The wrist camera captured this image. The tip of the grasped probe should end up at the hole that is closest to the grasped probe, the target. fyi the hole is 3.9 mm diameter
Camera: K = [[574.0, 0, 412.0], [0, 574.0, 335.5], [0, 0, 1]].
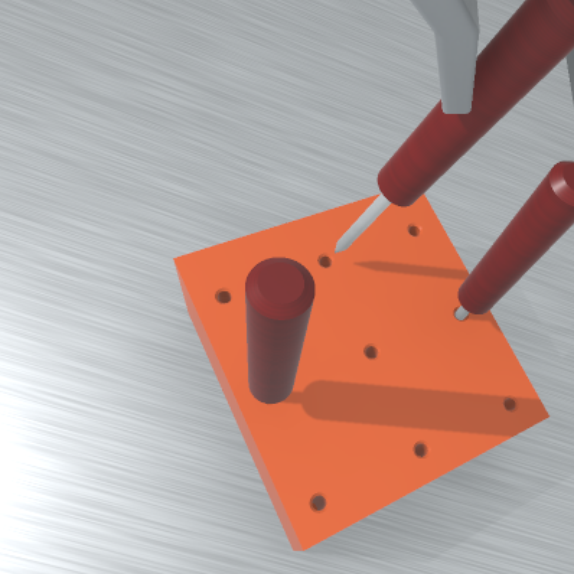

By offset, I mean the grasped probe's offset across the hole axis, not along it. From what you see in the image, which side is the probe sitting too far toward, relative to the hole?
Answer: The right
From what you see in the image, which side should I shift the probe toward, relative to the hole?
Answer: The left
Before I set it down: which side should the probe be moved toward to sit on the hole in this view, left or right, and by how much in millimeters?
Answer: Left, 2.1 millimeters
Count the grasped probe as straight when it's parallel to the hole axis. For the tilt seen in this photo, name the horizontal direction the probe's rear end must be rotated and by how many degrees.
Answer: Left, 15°
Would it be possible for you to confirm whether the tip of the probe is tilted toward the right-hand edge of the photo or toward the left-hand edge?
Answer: It is tilted toward the left-hand edge.
